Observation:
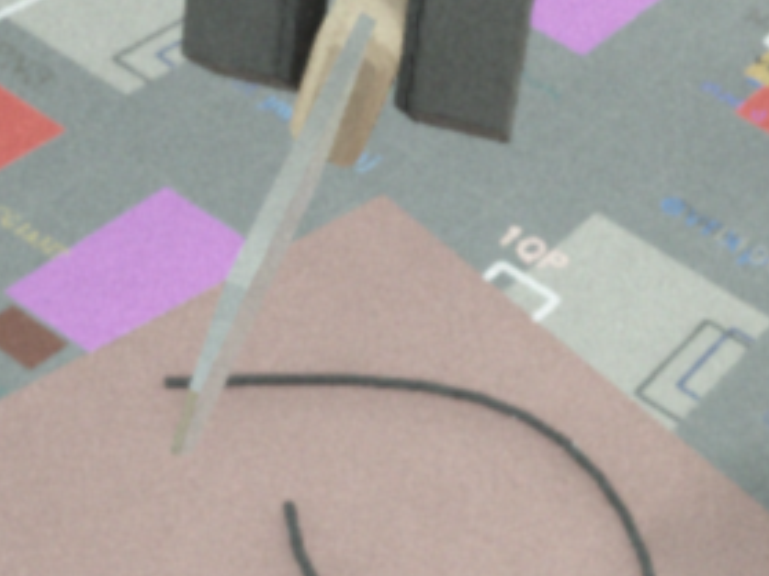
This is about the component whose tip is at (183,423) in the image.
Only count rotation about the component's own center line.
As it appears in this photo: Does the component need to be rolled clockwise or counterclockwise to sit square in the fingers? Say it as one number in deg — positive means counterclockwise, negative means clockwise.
19
